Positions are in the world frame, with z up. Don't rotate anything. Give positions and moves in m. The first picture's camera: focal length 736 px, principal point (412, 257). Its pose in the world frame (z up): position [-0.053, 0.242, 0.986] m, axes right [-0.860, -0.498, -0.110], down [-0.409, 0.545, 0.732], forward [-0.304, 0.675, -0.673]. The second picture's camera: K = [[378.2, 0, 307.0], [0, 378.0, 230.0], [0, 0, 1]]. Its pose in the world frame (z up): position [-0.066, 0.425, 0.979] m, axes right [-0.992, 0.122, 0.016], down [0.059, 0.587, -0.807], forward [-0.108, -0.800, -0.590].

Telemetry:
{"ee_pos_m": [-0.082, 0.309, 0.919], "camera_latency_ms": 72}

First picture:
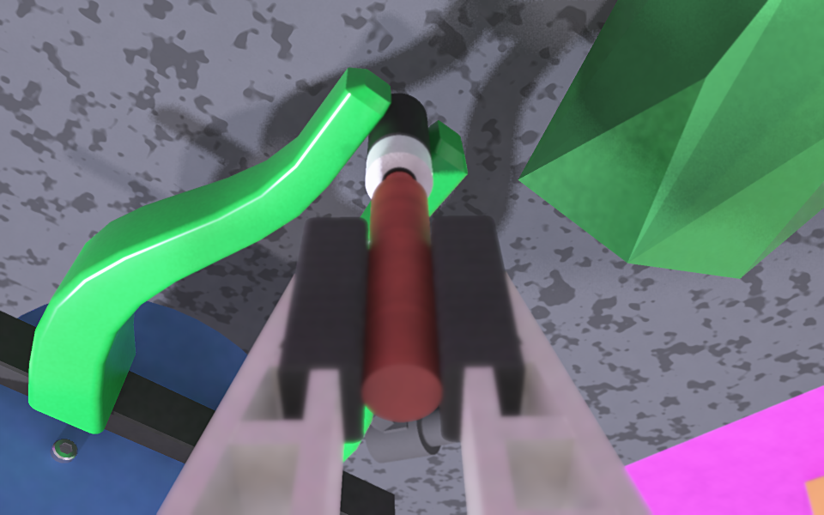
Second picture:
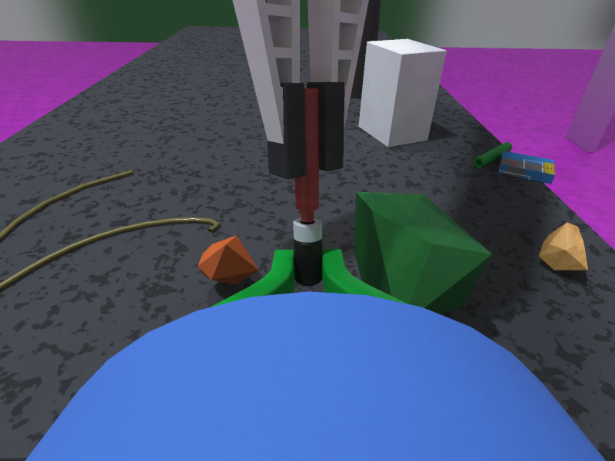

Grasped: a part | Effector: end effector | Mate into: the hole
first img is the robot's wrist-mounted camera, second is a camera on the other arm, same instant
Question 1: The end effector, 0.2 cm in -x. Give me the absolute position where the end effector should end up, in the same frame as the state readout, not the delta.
[-0.084, 0.309, 0.919]
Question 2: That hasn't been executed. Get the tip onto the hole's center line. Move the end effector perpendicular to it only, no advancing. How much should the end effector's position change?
[0.000, 0.000, 0.000]
